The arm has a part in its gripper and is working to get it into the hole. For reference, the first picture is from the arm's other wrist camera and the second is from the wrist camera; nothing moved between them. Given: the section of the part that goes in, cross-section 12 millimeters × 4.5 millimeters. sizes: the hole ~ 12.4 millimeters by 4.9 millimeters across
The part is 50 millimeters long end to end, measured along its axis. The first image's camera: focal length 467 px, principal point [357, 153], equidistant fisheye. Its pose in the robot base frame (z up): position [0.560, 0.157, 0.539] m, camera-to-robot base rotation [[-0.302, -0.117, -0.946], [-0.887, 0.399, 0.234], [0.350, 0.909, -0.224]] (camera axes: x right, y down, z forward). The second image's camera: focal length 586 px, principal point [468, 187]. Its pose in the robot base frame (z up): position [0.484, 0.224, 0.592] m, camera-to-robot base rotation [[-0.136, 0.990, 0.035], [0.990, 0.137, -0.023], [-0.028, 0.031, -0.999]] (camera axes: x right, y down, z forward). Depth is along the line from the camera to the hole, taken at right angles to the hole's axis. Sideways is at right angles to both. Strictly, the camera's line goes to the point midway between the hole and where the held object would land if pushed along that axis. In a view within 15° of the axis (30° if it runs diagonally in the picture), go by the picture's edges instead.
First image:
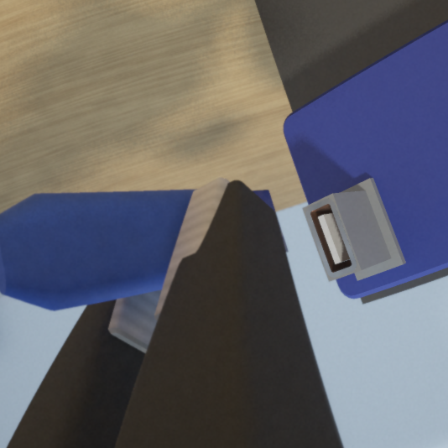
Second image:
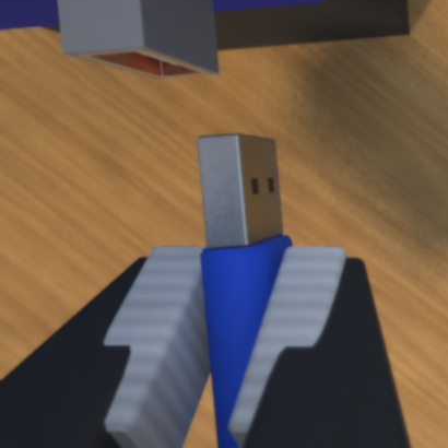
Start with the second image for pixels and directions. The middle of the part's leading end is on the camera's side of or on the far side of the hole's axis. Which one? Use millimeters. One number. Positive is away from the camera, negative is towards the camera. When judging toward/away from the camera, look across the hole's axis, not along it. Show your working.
The second image: tip at [239, 137], hole at [150, 64]
The first image: tip at [270, 224], hole at [330, 238]
Let g be the gap along the axis, d the offset away from the second image's camera, and s the offset to the right in the second image
s ≈ 8.2 mm
In the second image it looks 8.0 mm out along the axis: 0.98 g + 0.19 d - 0.01 s = 8.0
In the first image it looks -5.0 mm across the axis (down is positive): -0.95 d - 0.31 s = -5.0
Solving: g = 7.7 mm, d = 2.6 mm
Final answer: +2.6
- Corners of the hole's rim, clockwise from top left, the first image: [309, 212], [329, 202], [352, 265], [331, 273]
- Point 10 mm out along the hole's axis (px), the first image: [299, 245]
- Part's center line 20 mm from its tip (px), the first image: [186, 235]
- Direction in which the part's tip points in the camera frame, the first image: [0.48, 0.03, 0.88]
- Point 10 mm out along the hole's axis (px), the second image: [159, 160]
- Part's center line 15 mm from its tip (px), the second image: [250, 267]
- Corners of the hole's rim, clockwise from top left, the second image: [87, 55], [138, 50], [202, 72], [160, 76]
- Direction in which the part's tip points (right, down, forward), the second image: [-0.08, -1.00, -0.03]
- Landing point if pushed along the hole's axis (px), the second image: [233, 69]
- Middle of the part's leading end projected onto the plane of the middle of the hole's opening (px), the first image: [295, 220]
